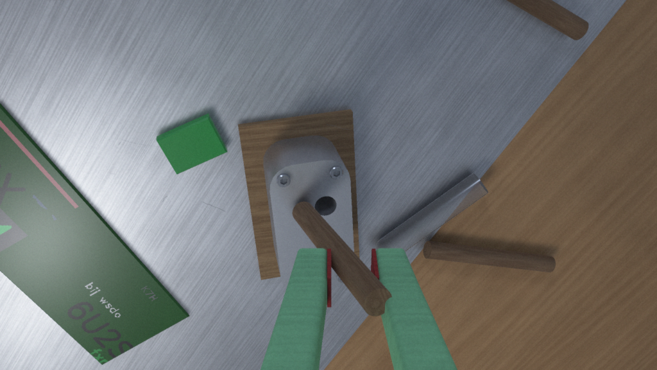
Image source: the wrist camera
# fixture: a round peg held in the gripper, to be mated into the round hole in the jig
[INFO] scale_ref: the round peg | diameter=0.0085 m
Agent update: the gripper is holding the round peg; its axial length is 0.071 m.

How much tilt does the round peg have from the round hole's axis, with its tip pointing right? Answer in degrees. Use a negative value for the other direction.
-10
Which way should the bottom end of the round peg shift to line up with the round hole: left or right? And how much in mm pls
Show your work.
Tip at [302, 211], round hole at [325, 206]
Gap along the axis ≈ 2.1 mm
Pushed straight in, it lands at [302, 209]
Its miss has a component of 23.3 px left
Scale that way ≈ 2.58 px/mm
Offset = 23.3 / 2.58 = 9.0 mm
So: 9.0 mm right
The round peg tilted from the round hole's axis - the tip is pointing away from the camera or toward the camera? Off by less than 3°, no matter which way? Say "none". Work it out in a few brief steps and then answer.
Tip at [302, 211]
50 mm back along its center line: [350, 269]
If it were straight, that would be at [329, 291]
The difference has a component of 11.3 px toward the camera
At about 2.59 px/mm, that's 11.3 / 2.59 = 4.4 mm
Its tail end leans asin(4.4 / 50) = 5° that way, so its tip points away from the camera
So: Away
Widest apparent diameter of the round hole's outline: 22 px
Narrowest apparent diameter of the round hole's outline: 19 px
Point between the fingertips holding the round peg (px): [351, 262]
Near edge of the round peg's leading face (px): [299, 202]
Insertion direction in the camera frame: [-0.20, -0.45, 0.87]
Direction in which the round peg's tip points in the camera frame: [-0.33, -0.31, 0.89]
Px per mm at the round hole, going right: 2.6
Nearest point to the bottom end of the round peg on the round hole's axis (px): [326, 208]
